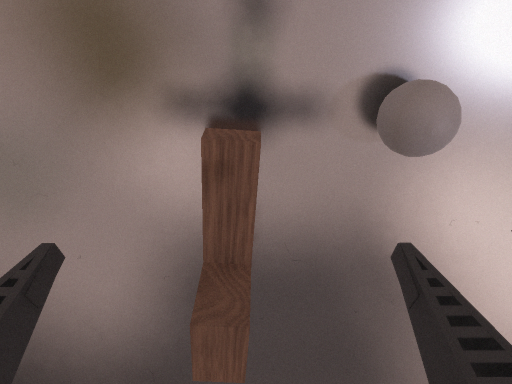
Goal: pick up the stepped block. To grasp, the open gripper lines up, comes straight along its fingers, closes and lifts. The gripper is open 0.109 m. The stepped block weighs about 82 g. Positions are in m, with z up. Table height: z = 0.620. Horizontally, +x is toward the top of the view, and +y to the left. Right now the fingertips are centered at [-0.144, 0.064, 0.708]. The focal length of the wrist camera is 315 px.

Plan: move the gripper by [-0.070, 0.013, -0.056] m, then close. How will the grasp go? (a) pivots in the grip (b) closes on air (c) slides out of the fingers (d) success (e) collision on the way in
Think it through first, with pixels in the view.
Open fingertips: [126, 279] and [310, 279]
Their height above the table: 0.031 m
Way in: clear.
The fingers overlap it by 0.034 m from their tips.
Width at the pads: 0.031 m
Once gripped, the pads press on it head-on.
Weight: about 82 g
Center of mass: [226, 277]
The pads can hold that.
Answer: d
